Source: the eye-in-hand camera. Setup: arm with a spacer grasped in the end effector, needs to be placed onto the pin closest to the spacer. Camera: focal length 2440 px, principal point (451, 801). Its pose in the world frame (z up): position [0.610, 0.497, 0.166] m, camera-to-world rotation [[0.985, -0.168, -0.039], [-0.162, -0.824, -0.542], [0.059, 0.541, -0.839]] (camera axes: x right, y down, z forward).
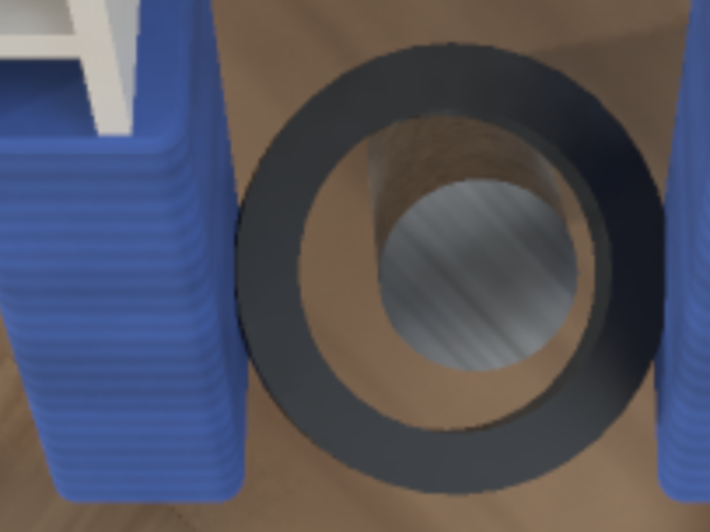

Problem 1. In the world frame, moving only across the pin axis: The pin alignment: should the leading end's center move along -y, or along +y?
-y
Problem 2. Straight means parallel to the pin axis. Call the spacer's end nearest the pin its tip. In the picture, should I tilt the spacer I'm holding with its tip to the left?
No
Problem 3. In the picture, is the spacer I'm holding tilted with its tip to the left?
Yes
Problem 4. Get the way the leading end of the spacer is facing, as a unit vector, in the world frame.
[-0.15, -0.35, -0.92]
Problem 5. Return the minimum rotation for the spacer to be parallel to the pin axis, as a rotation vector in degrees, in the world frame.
[20, -9, 0]
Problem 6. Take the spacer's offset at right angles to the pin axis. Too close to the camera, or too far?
Too close.
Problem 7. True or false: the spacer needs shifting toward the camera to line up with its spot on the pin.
False
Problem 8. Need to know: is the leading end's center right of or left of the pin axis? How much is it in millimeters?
left, 1.9 mm
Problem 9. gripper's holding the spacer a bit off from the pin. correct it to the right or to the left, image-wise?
to the right
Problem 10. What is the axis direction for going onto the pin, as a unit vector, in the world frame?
[0.00, 0.00, -1.00]
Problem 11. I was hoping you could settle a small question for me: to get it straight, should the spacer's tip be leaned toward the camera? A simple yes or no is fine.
Yes
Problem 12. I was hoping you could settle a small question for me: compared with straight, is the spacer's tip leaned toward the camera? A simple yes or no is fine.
No
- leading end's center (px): (444, 274)
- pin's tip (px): (478, 277)
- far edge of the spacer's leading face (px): (494, 483)
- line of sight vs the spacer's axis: 8.6°
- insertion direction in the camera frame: [-0.06, -0.54, 0.84]
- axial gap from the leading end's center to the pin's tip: 8.3 mm
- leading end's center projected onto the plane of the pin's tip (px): (436, 224)
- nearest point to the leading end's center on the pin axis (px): (488, 329)
